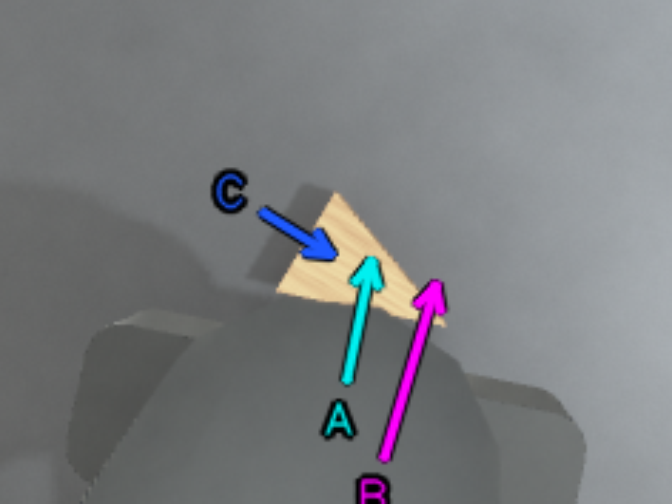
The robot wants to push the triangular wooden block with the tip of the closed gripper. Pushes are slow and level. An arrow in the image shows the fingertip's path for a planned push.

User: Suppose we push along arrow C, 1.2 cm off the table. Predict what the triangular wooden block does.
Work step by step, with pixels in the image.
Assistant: The push goes from (263, 212) to (331, 254).
In the image, it goes mostly right.
The center of mass is at (353, 268).
The push's line passes through the center of mass.
Pushing right, through the center of mass, slides it with almost no turn.
Answer: It slides along with almost no turn.
